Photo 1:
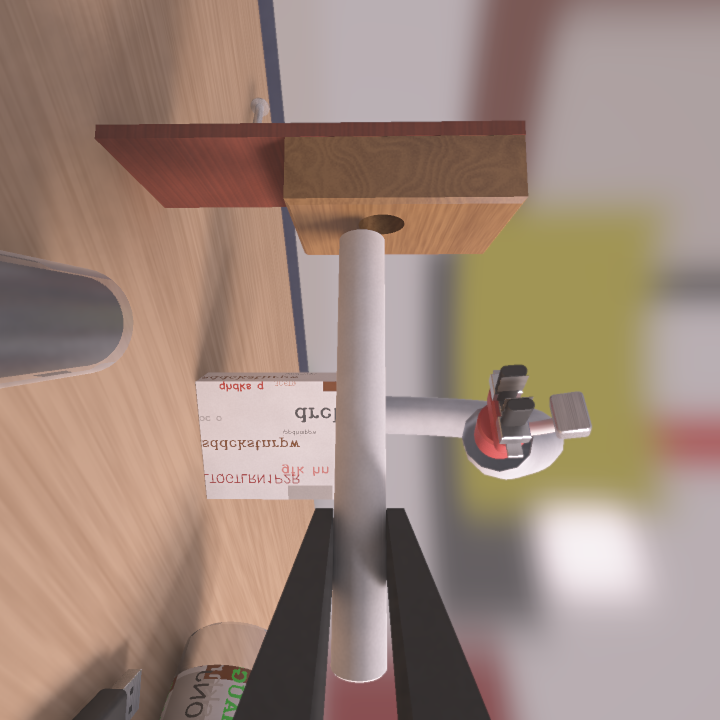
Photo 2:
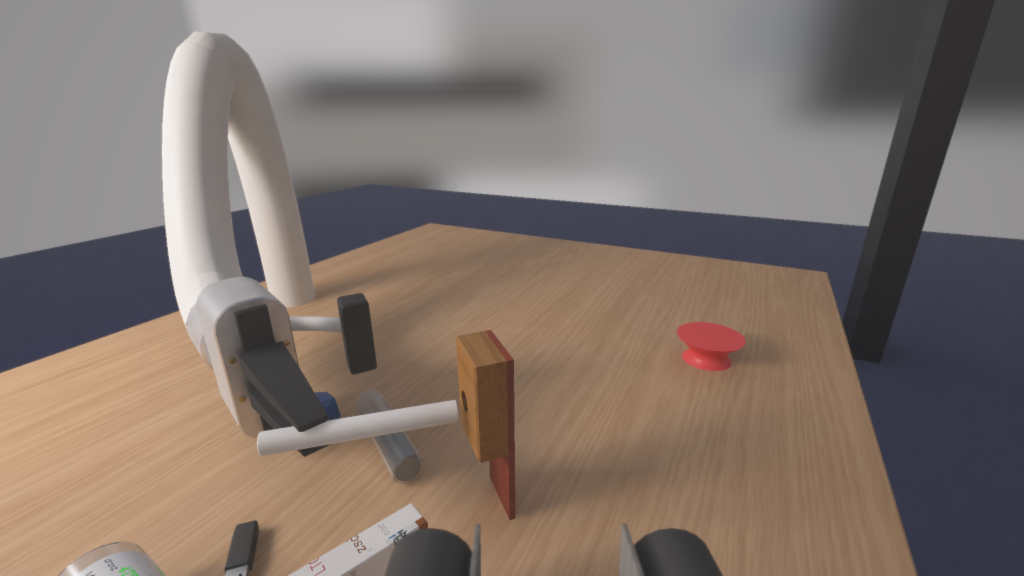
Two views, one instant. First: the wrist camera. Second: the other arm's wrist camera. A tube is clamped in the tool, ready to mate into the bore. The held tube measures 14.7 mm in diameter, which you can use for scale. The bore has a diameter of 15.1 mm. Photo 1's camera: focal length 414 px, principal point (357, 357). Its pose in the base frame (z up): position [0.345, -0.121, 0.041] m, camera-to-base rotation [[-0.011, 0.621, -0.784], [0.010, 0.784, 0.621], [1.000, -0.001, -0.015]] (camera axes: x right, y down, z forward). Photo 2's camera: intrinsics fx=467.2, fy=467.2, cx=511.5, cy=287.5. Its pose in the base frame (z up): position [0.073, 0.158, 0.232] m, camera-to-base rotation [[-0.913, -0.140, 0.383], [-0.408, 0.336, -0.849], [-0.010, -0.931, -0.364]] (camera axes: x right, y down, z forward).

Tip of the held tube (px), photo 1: (361, 241)
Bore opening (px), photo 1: (381, 224)
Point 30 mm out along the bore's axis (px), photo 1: (382, 314)
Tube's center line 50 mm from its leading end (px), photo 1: (360, 394)
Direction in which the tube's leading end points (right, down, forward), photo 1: [0.01, -0.97, 0.22]
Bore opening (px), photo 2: (464, 401)
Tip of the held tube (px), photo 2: (456, 410)
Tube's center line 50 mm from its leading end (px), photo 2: (380, 423)
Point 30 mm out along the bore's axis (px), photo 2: (420, 411)
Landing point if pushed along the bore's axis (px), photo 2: (464, 408)
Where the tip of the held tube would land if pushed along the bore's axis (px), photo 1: (361, 224)
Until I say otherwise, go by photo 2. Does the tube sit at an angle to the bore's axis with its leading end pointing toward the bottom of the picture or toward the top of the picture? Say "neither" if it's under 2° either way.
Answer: Down
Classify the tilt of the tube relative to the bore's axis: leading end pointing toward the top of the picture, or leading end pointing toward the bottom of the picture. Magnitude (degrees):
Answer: Down, 3°
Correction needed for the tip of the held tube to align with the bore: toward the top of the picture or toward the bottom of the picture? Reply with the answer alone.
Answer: Up
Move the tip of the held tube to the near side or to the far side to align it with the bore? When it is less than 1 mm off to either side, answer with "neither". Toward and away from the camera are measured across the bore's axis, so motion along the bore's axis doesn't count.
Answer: Near side
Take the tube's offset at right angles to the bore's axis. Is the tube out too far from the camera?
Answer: Yes
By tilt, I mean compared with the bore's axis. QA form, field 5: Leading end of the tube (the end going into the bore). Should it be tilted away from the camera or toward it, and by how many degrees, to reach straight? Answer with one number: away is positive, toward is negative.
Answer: 5°
